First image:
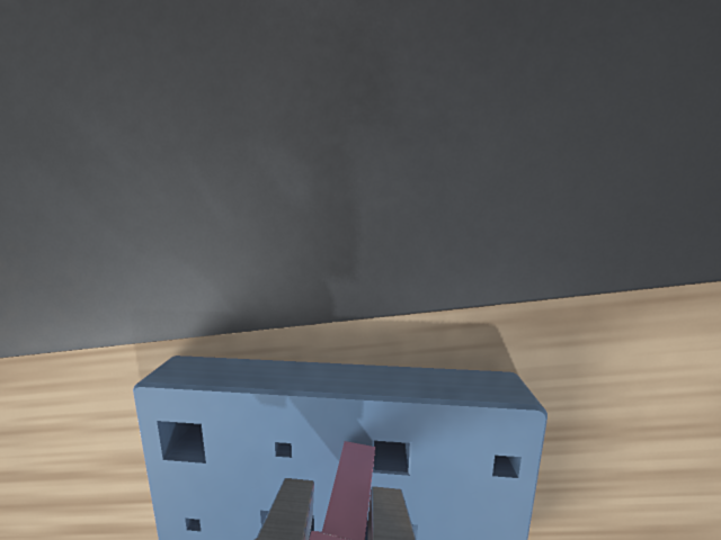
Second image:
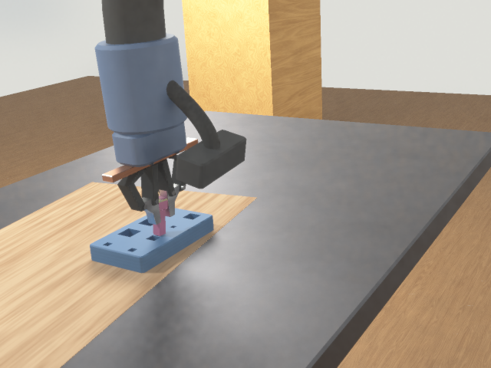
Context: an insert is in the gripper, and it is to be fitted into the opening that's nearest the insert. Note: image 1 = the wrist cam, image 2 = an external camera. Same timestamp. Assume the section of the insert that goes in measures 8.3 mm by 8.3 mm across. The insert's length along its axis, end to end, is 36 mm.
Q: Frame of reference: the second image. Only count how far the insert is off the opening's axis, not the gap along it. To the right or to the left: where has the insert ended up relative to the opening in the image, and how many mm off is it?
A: To the right, 5.9 mm
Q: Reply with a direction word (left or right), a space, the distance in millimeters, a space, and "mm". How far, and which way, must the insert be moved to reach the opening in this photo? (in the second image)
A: left 5.9 mm
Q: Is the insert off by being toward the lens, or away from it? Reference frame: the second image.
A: Away from the lens, 6.6 mm.
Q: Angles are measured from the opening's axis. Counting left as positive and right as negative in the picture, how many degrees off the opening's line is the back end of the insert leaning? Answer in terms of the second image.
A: -4°
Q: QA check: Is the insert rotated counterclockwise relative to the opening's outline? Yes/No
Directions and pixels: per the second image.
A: No
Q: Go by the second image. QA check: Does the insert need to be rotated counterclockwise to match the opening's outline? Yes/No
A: Yes
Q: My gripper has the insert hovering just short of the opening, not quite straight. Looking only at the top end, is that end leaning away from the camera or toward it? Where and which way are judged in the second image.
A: Away from the camera.
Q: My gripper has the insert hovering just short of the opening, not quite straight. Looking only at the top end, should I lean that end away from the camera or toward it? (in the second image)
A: Toward the camera.
